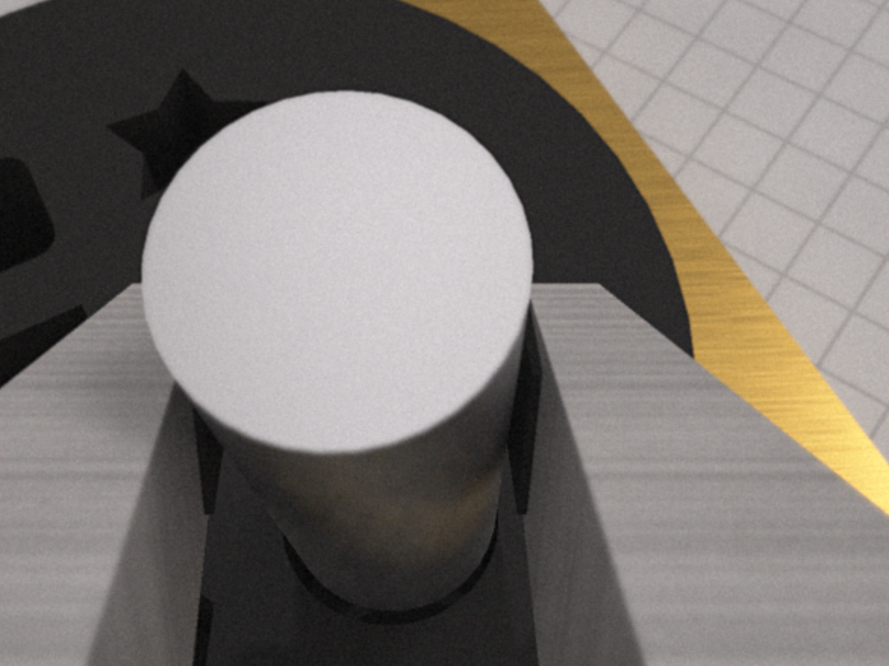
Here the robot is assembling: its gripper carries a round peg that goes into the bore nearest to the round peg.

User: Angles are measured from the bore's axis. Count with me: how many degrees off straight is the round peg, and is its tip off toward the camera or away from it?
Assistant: 8 degrees, away from the camera.
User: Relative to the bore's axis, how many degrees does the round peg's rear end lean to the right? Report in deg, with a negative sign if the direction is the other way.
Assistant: -1
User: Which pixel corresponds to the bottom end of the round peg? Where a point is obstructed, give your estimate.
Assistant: (392, 506)
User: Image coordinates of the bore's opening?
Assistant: (389, 518)
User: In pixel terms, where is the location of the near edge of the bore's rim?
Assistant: (403, 624)
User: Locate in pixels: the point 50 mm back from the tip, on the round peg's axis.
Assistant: (364, 387)
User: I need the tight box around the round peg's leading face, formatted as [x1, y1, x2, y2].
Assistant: [289, 408, 495, 610]
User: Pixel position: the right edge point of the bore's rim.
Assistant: (496, 504)
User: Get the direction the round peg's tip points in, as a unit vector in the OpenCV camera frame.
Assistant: [0.07, 0.32, 0.95]
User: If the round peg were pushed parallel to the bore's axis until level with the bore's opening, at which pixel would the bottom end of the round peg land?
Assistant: (393, 516)
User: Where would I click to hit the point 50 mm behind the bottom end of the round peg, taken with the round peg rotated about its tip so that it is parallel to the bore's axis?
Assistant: (368, 317)
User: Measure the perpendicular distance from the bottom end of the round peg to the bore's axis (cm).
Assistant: 0.05 cm
